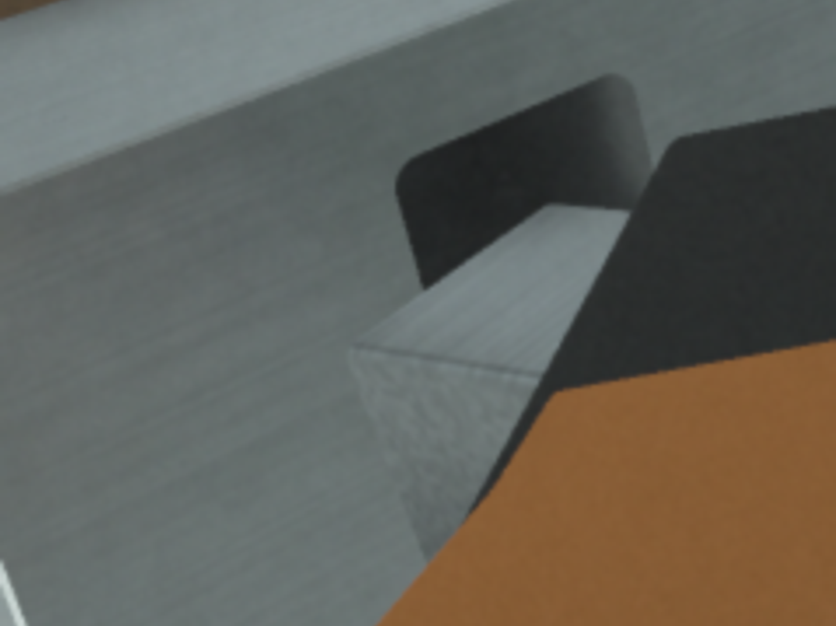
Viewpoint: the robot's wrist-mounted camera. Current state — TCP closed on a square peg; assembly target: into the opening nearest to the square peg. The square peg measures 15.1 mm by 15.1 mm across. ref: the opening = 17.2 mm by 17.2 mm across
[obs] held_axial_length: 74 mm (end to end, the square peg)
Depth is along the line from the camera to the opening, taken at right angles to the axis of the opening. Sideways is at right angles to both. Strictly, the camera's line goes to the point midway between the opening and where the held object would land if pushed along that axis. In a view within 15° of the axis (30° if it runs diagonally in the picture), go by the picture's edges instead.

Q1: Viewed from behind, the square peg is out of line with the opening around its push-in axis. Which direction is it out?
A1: Counterclockwise

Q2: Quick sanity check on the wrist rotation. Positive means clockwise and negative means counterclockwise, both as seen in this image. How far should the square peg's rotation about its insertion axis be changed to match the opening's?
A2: 3°

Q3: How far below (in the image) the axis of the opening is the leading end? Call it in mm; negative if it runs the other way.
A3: 9

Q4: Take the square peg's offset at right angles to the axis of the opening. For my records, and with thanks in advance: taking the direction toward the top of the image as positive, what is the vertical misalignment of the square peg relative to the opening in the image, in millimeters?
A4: -9 mm

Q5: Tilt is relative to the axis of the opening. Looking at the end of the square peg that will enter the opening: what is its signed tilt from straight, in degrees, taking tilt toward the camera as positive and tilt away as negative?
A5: 6°

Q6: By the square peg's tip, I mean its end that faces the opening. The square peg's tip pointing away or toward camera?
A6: toward

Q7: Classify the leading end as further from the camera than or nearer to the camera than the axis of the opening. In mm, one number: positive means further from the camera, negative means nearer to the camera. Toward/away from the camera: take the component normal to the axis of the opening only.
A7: -9

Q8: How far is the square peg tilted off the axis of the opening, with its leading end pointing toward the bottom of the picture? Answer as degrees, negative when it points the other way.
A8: 16

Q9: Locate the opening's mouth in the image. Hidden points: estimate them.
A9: (543, 229)

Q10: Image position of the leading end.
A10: (492, 386)

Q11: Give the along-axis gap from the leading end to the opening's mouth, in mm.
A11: 19

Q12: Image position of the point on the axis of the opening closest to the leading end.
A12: (693, 314)
